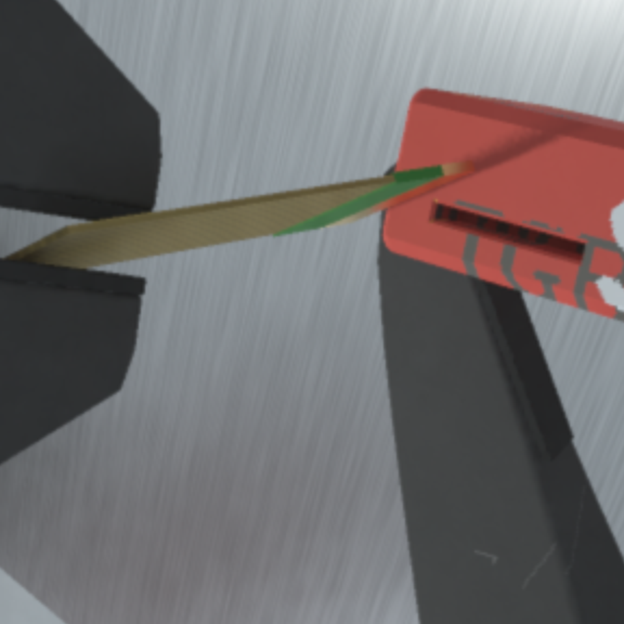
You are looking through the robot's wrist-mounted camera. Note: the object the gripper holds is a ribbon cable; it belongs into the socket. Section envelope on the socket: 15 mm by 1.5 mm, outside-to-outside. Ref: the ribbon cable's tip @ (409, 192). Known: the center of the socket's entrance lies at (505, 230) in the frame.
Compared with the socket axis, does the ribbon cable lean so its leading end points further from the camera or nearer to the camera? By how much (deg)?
nearer, 2°

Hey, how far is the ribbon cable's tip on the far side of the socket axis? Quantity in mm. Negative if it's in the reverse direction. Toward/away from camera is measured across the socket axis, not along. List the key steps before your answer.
Leading end at (409, 192), socket at (505, 230)
Gap along the axis ≈ 2.1 mm
Pushed straight in, it lands at (424, 193)
Its miss has a component of 82.8 px further from the camera
Scale that way ≈ 9.82 px/mm
Offset = 82.8 / 9.82 = 8.4 mm
Final answer: 8.4

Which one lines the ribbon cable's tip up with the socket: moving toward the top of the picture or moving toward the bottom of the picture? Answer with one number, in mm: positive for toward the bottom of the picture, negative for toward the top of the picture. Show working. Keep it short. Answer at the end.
Leading end at (409, 192), socket at (505, 230)
Gap along the axis ≈ 2.1 mm
Pushed straight in, it lands at (424, 193)
Its miss has a component of 32.2 px toward the top of the picture
Scale that way ≈ 11.96 px/mm
Offset = 32.2 / 11.96 = 2.7 mm
Final answer: 2.7

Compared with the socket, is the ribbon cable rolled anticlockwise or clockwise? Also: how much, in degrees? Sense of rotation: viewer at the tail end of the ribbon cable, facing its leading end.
anticlockwise, 30°

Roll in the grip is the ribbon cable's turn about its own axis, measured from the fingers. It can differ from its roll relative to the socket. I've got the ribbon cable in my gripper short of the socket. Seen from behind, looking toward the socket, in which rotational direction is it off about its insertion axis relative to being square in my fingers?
Counter-clockwise

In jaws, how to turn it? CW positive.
+22°

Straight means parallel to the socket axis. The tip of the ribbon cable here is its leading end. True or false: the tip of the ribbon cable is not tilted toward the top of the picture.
False

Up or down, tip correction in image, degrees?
Down 9°

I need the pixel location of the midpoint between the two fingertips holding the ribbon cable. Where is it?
(132, 251)

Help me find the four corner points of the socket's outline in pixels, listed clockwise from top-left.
(435, 202), (584, 243), (579, 261), (431, 219)

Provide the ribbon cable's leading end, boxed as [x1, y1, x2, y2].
[349, 159, 475, 222]

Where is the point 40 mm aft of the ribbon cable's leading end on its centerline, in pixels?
(39, 255)

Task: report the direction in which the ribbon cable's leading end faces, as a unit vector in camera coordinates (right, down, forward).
[0.72, -0.17, 0.67]

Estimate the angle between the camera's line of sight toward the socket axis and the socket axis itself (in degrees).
34°

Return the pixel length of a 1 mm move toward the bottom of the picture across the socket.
12.2

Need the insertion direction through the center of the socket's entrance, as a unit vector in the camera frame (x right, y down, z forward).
[0.70, -0.02, 0.72]

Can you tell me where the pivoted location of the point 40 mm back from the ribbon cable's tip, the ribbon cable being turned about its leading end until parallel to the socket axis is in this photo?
(53, 166)

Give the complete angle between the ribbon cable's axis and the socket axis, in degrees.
9°
